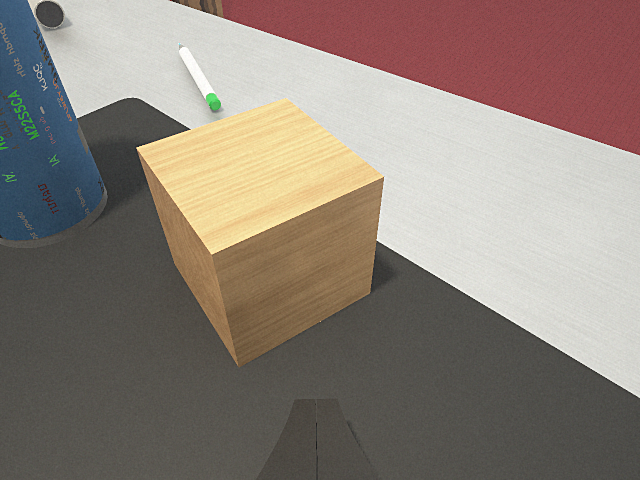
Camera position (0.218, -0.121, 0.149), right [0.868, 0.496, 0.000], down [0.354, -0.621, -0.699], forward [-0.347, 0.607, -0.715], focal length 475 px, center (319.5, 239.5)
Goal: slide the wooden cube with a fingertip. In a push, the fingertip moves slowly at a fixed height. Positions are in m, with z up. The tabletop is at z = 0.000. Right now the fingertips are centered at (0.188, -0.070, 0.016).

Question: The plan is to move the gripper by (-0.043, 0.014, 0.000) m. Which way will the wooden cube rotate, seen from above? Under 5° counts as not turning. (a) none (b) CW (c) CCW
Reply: b

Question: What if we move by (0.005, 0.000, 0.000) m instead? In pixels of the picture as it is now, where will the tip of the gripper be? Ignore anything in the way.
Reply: (331, 426)

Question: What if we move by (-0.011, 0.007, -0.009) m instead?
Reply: (299, 395)
